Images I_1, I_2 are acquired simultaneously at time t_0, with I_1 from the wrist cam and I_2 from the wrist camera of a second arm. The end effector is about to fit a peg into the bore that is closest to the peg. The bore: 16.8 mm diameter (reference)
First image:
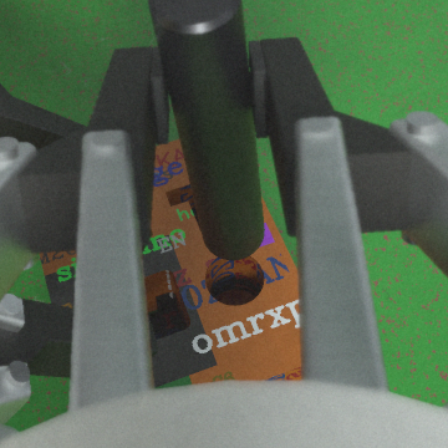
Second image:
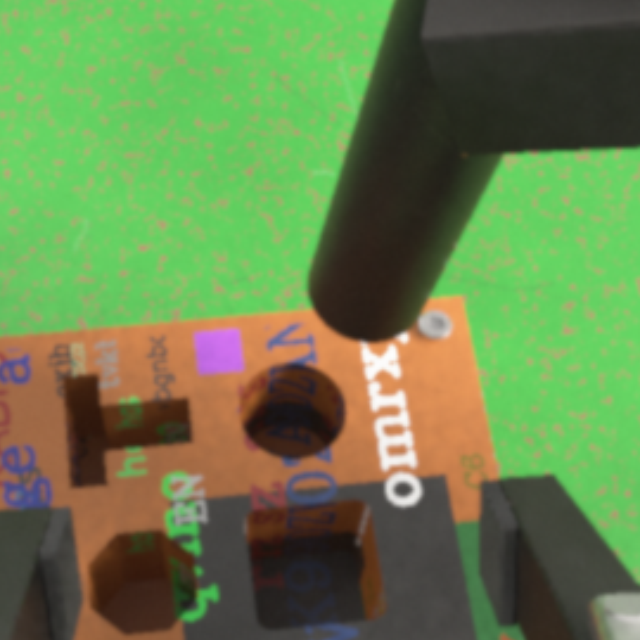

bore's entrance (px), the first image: (234, 278)
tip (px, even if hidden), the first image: (233, 232)
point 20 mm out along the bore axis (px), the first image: (233, 241)
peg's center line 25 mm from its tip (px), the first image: (225, 183)
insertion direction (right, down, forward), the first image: [0.05, 0.69, 0.72]
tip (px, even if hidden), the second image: (364, 292)
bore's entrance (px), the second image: (292, 410)
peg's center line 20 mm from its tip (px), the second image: (398, 210)
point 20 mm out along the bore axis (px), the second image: (299, 346)
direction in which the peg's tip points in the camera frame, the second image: [-0.12, 0.31, 0.94]
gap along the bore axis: 37 mm
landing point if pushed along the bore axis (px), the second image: (340, 418)
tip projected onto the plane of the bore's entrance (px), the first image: (236, 302)
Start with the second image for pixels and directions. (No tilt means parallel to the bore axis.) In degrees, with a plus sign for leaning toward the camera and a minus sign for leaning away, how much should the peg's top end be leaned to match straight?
-3.5°
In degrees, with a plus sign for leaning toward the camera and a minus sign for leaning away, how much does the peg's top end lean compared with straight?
+3.5°
